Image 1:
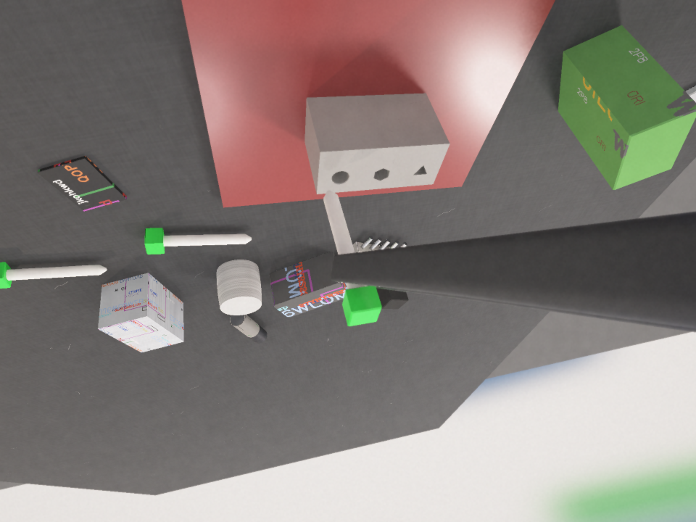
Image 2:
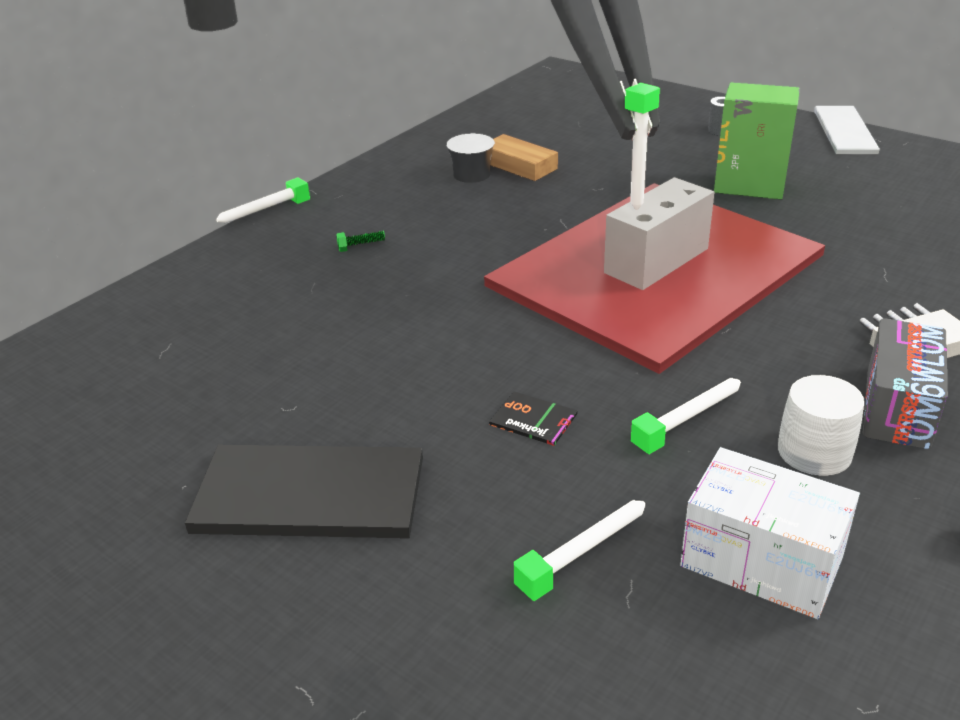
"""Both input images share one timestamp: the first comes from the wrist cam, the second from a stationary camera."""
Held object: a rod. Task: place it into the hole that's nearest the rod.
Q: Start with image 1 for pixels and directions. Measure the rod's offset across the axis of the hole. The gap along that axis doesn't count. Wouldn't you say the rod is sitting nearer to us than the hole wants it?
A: Yes
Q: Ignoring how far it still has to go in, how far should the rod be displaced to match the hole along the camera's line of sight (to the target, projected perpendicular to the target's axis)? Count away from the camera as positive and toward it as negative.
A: +1.9 mm
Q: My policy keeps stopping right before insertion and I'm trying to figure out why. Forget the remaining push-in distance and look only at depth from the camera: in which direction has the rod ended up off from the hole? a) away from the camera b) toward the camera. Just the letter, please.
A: b
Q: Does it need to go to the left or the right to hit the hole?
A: right
